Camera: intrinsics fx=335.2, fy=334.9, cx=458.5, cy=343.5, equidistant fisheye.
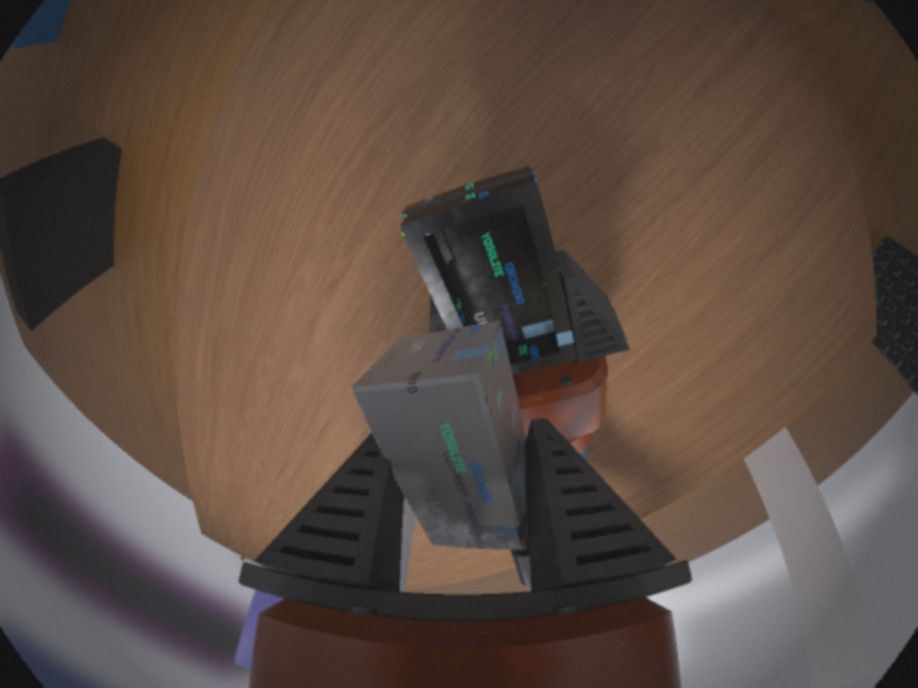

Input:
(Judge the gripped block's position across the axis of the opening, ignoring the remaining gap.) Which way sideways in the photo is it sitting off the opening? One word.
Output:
left

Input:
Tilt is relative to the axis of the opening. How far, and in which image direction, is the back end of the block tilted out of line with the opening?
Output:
10° to the left

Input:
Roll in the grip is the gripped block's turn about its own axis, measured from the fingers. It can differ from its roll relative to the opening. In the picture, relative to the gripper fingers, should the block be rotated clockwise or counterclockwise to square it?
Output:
It should be rotated clockwise.

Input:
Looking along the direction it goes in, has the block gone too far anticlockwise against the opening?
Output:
No

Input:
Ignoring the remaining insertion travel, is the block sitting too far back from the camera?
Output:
Yes.

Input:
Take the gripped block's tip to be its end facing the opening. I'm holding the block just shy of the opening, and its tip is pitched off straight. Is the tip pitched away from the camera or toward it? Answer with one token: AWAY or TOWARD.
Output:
AWAY

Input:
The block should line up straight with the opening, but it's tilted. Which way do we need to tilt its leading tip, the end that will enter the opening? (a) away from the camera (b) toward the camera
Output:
b

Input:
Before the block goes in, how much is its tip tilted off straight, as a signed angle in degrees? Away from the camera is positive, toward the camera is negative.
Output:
+14°
